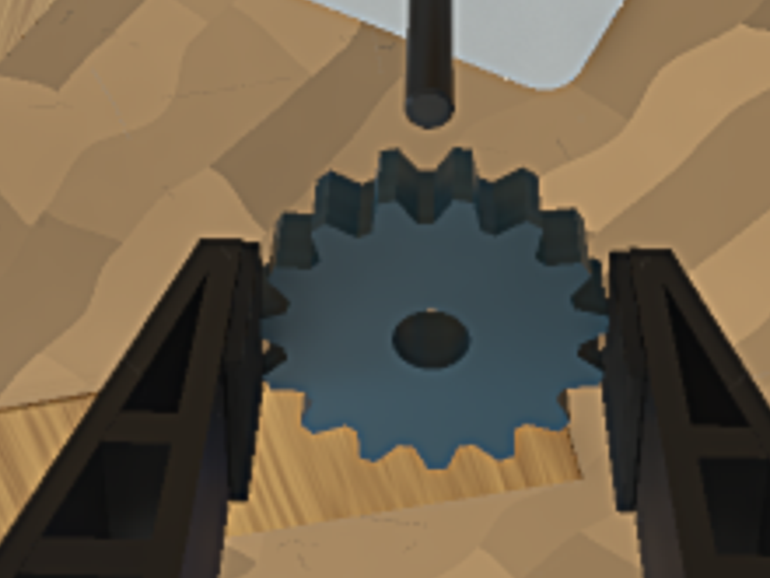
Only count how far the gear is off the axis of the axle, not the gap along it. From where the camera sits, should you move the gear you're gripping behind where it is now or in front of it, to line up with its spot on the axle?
In front
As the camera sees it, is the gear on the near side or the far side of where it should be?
the far side
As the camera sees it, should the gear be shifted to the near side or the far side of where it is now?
the near side
